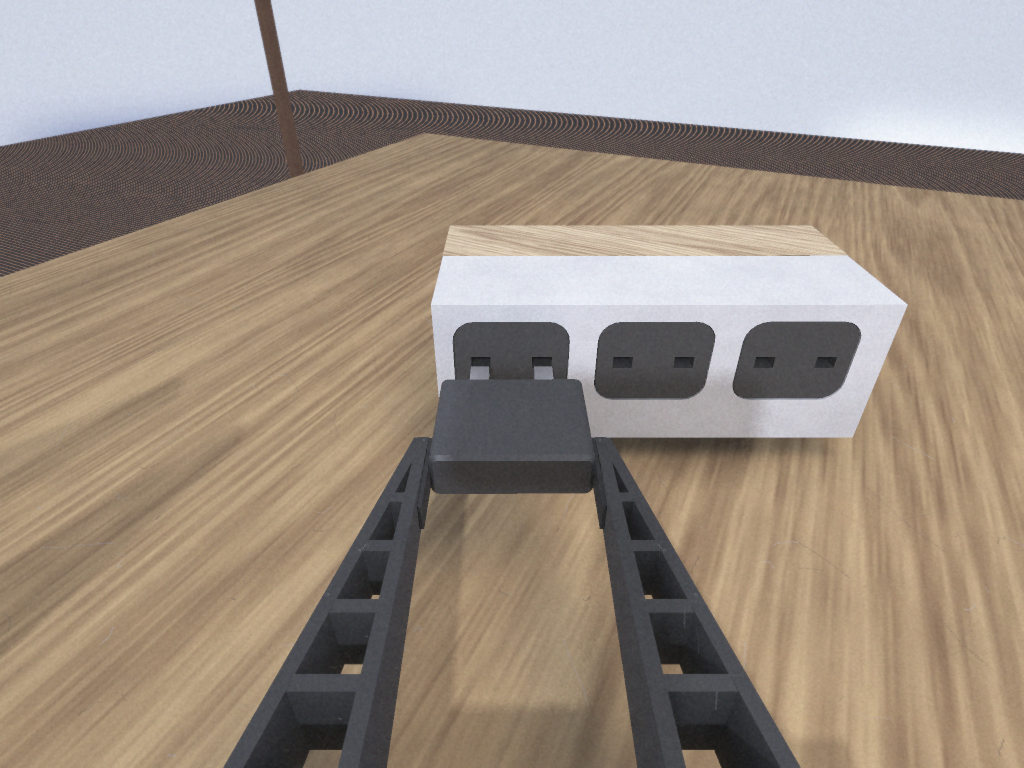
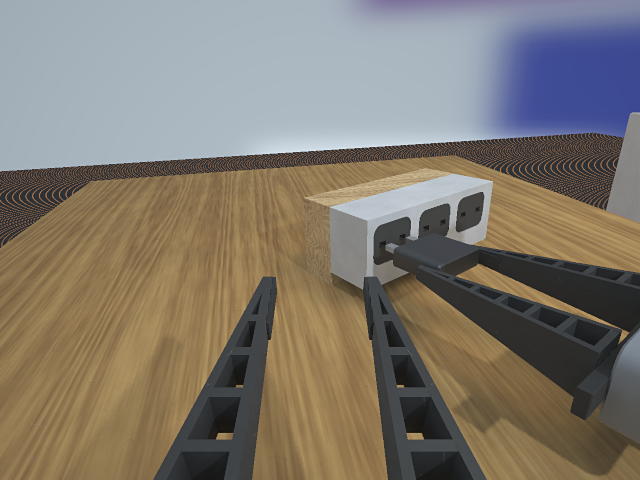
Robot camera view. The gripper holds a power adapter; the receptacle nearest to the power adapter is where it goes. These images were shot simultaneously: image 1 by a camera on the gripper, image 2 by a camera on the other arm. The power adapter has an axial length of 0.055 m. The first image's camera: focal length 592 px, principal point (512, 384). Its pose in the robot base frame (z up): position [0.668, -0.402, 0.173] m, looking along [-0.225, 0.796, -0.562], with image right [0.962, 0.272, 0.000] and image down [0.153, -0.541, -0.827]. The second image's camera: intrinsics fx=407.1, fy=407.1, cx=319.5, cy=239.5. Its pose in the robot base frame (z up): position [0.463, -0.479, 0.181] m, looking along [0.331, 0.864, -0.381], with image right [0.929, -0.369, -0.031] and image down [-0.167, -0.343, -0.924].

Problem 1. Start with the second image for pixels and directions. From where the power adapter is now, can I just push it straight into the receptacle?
Yes. It's lined up and straight, so push it straight in.
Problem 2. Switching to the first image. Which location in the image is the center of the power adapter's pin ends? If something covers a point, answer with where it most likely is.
(511, 370)
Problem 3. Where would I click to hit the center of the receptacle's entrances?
(511, 362)
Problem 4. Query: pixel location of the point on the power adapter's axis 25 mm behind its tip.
(511, 413)
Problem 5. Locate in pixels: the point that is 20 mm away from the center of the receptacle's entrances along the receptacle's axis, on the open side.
(511, 394)
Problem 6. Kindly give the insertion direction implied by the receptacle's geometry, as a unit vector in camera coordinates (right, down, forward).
[0.00, -0.56, 0.83]
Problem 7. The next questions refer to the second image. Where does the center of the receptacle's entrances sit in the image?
(392, 240)
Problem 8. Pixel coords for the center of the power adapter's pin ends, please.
(397, 242)
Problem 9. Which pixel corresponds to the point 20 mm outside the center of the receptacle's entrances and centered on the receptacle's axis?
(412, 248)
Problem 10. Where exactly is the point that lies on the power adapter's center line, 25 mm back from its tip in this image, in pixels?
(424, 252)
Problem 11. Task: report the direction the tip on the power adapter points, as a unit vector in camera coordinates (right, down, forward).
[-0.61, -0.28, 0.74]
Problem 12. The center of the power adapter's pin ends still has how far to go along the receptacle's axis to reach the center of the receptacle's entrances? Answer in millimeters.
5 mm
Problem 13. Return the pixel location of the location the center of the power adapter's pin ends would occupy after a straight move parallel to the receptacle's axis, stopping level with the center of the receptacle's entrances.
(392, 240)
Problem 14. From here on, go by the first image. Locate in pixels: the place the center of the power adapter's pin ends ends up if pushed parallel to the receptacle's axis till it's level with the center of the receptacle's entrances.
(511, 362)
